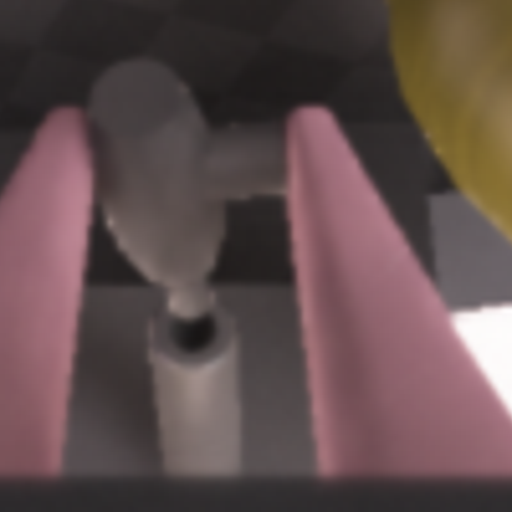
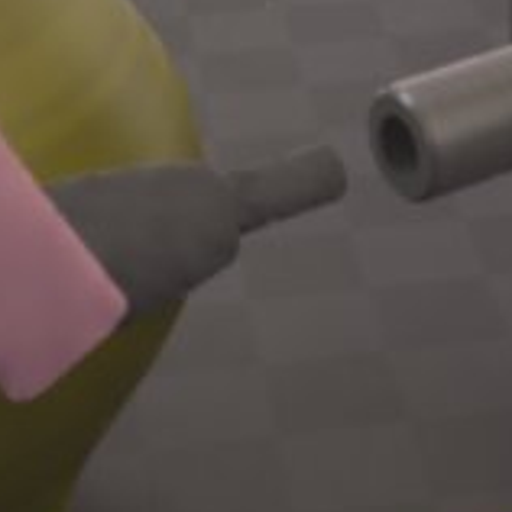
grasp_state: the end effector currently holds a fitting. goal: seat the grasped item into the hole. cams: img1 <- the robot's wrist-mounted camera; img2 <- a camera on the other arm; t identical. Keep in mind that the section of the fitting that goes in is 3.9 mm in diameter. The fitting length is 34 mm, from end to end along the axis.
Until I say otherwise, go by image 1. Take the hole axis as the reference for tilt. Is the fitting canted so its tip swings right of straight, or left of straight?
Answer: Right

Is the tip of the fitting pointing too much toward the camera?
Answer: No

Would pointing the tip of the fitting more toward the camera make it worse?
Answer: No
